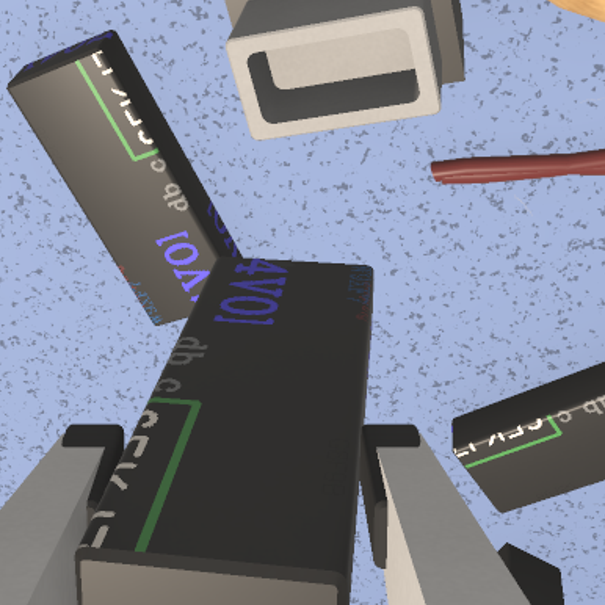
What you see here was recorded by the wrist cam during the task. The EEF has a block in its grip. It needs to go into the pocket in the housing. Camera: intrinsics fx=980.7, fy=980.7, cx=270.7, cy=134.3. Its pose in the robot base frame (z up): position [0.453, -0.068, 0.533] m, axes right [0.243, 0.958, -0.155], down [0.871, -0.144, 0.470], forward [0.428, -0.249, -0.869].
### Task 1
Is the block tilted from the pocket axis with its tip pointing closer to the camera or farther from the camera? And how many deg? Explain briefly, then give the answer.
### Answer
If it were straight, the block would be seen about 38° from end-on
It's seen about 26° from end-on
Its back end leans 38 - 26 = 12° closer to the camera, so its tip points farther from the camera
Final answer: farther, 12°
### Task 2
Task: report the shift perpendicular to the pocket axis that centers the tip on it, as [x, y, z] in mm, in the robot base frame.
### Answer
[-29.5, 11.3, 0.0]
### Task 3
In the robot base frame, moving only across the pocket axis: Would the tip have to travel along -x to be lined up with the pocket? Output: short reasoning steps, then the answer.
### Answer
Move right ≈ -1.7 mm, along [0.41, 0.91, 0.00]
Move farther from the camera ≈ -31.6 mm, along [0.91, -0.41, 0.00]
x: -1.7 × 0.41 + -31.6 × 0.91 = -29.5 mm
Final answer: yes
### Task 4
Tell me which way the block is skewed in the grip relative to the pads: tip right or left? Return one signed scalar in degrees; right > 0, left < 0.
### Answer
8
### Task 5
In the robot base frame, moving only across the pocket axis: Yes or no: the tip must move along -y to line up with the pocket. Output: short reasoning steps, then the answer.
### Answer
Move right ≈ -1.7 mm, along [0.41, 0.91, 0.00]
Move farther from the camera ≈ -31.6 mm, along [0.91, -0.41, 0.00]
y: -1.7 × 0.91 + -31.6 × -0.41 = 11.4 mm
Final answer: no
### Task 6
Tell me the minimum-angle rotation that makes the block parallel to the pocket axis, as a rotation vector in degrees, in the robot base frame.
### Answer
[4, 12, 0]
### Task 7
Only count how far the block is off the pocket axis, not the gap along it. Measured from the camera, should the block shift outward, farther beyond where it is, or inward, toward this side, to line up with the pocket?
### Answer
Inward
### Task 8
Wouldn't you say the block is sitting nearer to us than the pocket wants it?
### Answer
No
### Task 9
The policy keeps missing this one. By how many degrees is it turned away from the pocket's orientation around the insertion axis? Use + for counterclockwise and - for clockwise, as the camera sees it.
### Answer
-13°
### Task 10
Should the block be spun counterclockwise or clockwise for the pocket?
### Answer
Counterclockwise
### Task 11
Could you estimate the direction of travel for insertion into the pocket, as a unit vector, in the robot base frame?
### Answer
[0.00, 0.00, -1.00]
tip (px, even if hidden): [293, 293]
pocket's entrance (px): [332, 77]
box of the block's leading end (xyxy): [220, 259, 369, 327]
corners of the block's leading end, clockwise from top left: [220, 259], [369, 267], [367, 327], [221, 317]
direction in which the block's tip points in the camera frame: [0.14, -0.27, 0.95]
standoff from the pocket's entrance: 19.7 mm
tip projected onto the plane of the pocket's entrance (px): [308, 228]
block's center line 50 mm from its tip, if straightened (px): [240, 536]
